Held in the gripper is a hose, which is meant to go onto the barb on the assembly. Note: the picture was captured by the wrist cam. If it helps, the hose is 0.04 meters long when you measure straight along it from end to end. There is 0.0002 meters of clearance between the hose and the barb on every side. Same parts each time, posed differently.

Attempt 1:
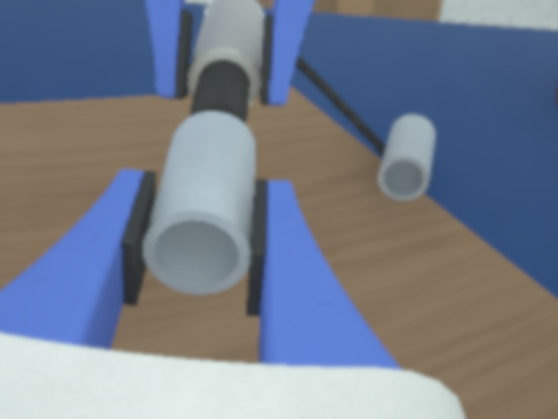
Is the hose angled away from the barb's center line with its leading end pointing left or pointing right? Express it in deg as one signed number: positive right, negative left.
0
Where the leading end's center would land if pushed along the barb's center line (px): (217, 122)

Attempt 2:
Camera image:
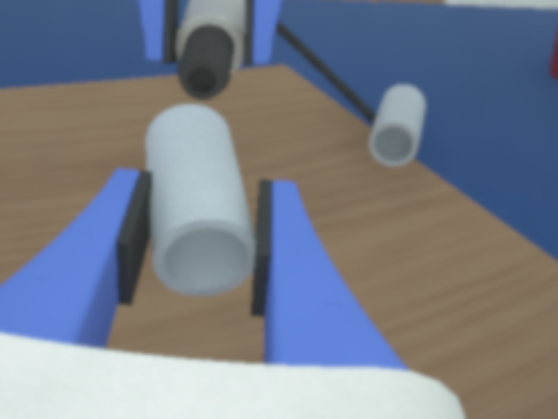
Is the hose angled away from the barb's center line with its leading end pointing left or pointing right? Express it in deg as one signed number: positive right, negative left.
-12
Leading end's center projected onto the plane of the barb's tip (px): (199, 93)

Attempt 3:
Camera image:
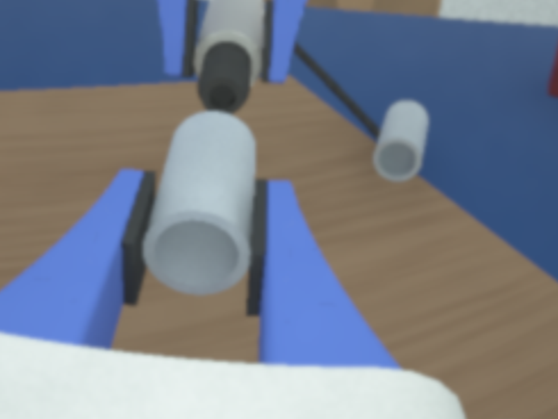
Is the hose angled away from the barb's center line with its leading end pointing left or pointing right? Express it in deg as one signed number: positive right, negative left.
0
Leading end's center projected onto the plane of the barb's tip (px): (222, 97)

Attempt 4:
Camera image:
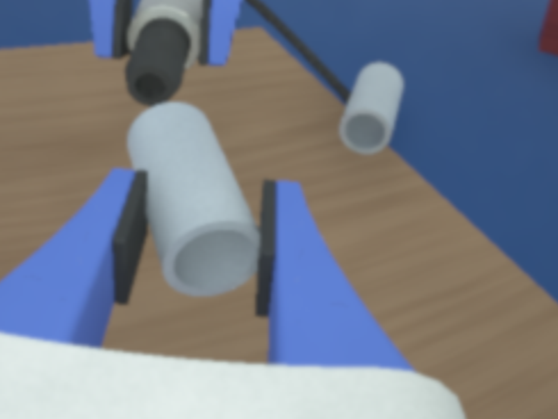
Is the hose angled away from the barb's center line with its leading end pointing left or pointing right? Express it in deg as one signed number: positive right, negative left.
-19
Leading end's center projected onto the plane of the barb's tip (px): (176, 106)

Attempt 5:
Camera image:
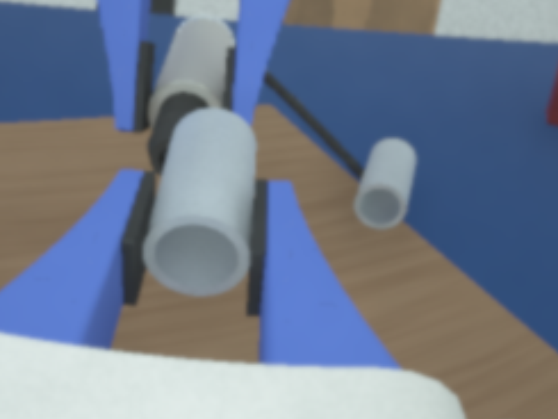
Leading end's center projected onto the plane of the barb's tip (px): (214, 137)

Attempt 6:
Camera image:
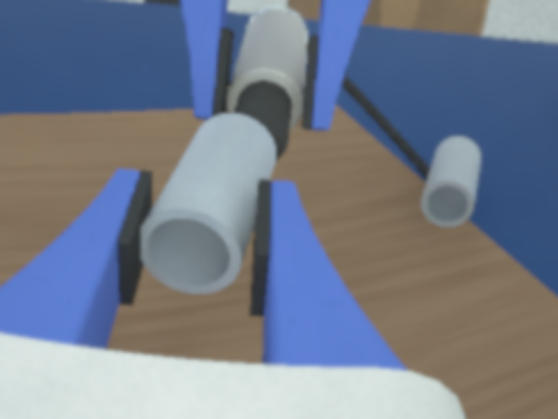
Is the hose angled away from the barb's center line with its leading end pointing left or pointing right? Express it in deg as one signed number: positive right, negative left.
5
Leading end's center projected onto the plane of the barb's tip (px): (236, 144)

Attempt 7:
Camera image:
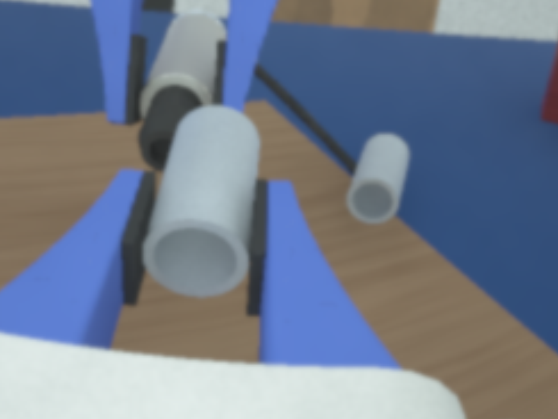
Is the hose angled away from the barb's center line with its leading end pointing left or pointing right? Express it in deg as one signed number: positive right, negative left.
1
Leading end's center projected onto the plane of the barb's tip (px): (219, 130)

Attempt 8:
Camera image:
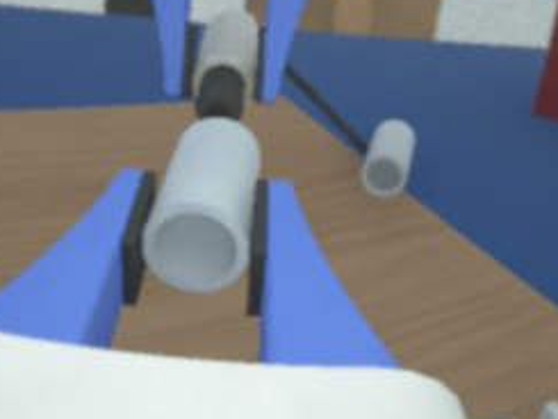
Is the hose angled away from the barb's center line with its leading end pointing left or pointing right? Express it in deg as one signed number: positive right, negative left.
2
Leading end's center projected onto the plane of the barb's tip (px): (228, 87)
